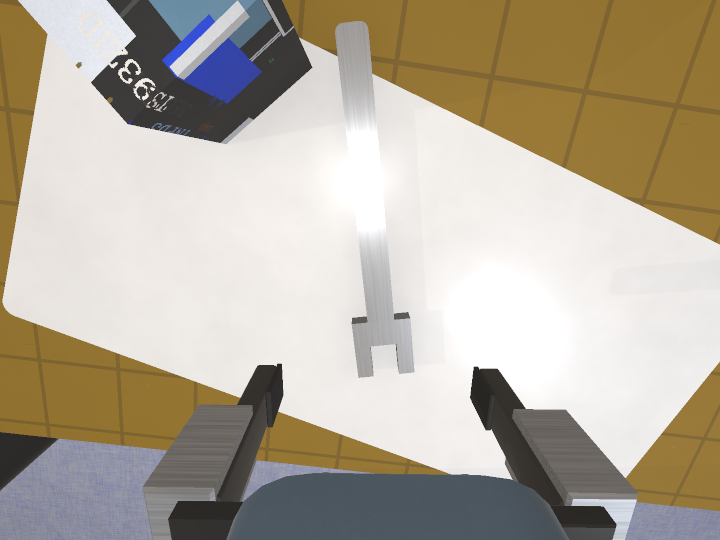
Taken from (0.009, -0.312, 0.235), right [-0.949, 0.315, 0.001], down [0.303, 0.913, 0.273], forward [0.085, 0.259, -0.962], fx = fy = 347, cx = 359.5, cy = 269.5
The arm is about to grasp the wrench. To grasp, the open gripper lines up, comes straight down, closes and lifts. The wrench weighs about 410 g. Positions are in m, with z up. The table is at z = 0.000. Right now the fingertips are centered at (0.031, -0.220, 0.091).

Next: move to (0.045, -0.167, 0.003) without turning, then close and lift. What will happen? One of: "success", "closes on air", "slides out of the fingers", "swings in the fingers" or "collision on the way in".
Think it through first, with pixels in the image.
Open fingertips: (316, 374) and (433, 376)
Their height above the table: 0.003 m
Way in: clear.
The fingers overlap it by 0.008 m from their tips.
Width at the pads: 0.041 m
Once gripped, the pads press on it head-on.
Weight: about 410 g
Center of mass: (372, 236), 0.101 m horizontally from the middle of where it's gripped
That's more twist than the pads can resist.
Answer: swings in the fingers
